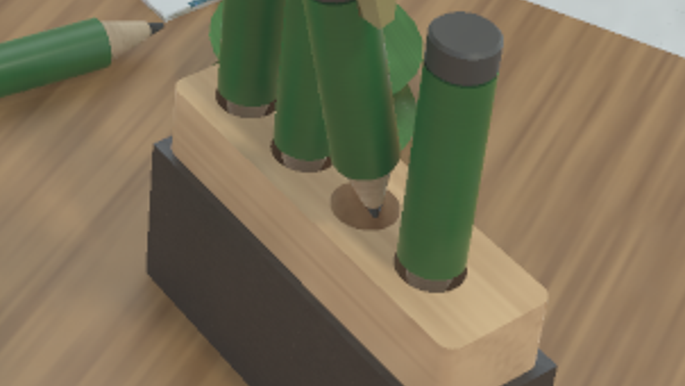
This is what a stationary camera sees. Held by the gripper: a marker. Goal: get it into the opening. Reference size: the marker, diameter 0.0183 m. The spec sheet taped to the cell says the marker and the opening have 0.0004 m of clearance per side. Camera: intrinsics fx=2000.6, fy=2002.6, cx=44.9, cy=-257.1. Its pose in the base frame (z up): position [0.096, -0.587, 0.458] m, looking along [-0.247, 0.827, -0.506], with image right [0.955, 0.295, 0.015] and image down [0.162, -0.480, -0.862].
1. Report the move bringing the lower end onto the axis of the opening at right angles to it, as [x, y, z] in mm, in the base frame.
[-3.4, 4.3, 0.0]
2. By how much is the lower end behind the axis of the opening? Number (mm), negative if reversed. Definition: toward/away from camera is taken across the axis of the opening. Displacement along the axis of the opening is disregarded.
-4.5
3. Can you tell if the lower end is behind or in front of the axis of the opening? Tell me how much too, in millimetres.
In front, 4.5 mm
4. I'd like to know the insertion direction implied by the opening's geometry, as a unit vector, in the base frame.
[0.00, 0.00, -1.00]
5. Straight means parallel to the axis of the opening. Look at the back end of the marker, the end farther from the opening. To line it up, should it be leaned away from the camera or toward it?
Away
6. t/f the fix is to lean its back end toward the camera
false
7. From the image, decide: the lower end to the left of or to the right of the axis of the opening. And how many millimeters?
Right, 3.1 mm
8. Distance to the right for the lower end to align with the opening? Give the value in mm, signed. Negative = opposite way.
-3.1
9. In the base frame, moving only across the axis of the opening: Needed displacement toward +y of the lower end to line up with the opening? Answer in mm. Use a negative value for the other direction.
4.3
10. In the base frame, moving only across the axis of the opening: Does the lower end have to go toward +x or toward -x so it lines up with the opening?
-x
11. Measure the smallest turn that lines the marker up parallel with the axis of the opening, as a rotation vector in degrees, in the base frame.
[-10, 10, 0]
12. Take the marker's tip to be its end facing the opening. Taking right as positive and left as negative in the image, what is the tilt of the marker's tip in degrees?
11°
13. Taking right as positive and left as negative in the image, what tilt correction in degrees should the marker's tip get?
-11°
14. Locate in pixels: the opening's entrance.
(365, 205)
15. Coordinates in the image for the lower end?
(375, 215)
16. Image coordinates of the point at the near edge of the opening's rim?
(361, 229)
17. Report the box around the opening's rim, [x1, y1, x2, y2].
[329, 181, 400, 230]
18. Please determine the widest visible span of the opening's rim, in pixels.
72 px
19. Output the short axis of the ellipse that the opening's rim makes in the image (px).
48 px
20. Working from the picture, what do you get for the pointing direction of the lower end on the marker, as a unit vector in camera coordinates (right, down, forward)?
[0.20, 0.79, 0.58]
